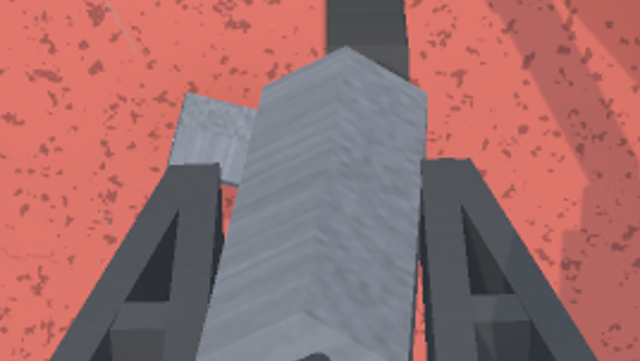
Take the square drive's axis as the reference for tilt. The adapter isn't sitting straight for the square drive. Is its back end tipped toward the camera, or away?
Away
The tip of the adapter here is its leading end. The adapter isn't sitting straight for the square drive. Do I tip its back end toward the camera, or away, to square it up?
Toward
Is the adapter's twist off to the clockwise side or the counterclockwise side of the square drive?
counterclockwise
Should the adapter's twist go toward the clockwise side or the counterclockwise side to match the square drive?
clockwise
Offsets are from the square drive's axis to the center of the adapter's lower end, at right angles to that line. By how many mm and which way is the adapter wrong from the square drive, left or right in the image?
1.8 mm left
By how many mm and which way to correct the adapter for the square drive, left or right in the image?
1.8 mm right
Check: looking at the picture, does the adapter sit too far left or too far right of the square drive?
Too far left
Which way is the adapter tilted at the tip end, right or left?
Right
